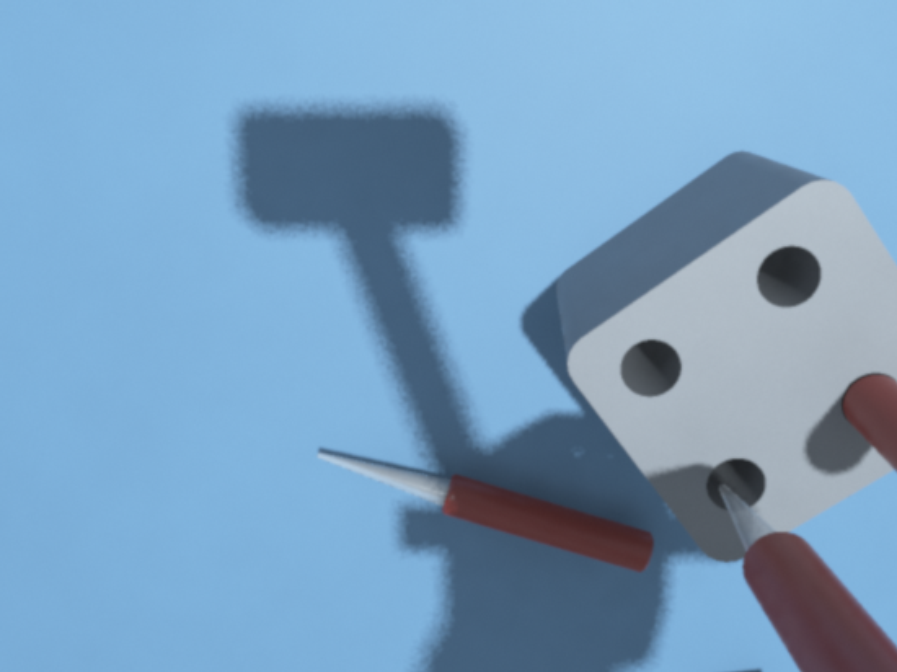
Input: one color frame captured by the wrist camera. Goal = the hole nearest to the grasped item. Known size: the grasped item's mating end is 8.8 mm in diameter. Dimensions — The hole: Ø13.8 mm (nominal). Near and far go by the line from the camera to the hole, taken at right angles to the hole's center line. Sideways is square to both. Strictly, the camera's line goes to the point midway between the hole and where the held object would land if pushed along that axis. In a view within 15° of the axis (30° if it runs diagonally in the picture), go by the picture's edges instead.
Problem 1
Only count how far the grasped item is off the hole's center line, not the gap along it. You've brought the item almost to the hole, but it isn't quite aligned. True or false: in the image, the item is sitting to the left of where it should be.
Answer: True

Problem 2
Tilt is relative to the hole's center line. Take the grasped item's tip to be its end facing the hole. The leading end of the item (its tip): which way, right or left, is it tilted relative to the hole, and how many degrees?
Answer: Left, 4°

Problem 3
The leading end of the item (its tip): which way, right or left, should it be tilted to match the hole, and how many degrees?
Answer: Right, 4°

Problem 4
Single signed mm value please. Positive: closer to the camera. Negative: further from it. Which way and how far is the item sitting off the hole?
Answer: 1.8

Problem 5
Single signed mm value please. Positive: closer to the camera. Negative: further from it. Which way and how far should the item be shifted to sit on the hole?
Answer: -1.8

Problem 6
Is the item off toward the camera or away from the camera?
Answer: toward the camera

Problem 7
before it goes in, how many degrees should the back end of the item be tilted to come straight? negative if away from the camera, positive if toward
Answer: -7°
